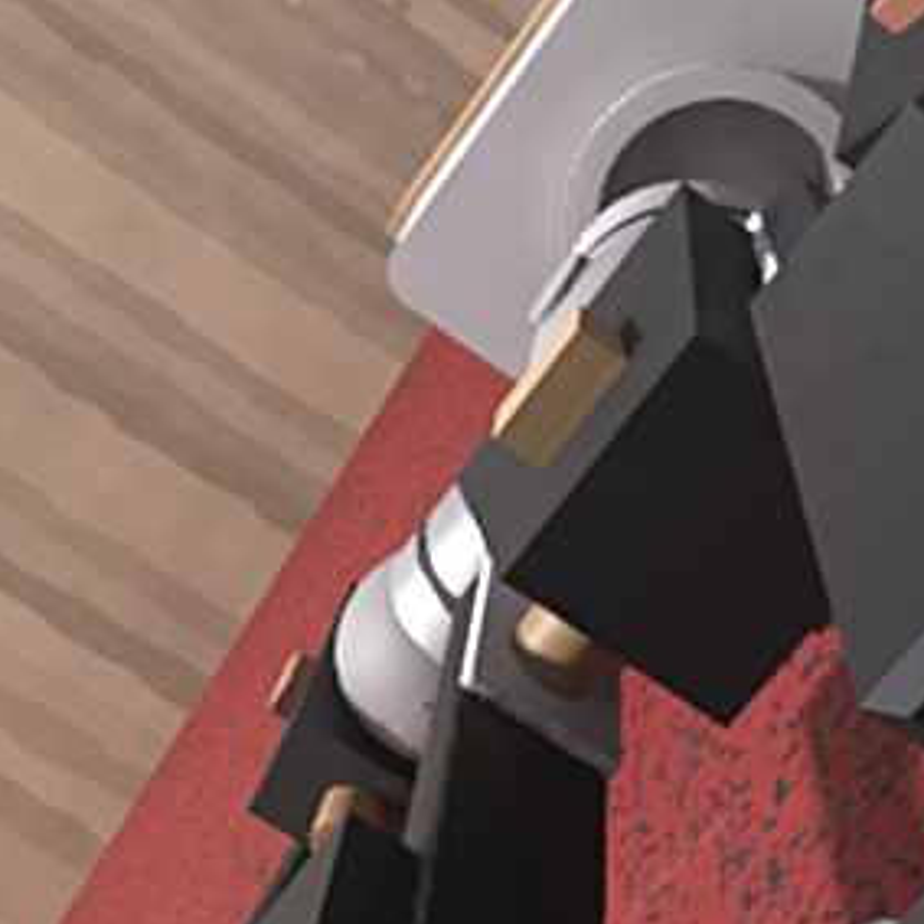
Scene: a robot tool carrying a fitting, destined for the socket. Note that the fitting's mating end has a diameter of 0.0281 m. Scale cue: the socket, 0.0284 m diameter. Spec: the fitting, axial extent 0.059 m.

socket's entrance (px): x=720, y=222
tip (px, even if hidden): x=689, y=305
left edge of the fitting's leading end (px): x=566, y=304
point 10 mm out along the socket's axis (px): x=726, y=243
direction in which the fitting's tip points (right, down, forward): [0.01, -0.33, 0.94]
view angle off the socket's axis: 14°
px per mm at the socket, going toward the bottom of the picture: 8.6
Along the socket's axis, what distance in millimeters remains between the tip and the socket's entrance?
Hard to tell from nearly end-on: about 5 to 24 mm. A look from the side would settle it.
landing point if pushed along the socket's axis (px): x=685, y=275
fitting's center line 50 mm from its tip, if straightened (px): x=715, y=484
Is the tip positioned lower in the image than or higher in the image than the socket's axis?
lower
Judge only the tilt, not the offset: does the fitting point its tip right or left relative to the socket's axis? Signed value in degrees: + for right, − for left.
1
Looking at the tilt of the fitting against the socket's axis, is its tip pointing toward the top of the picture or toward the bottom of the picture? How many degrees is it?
up, 1°
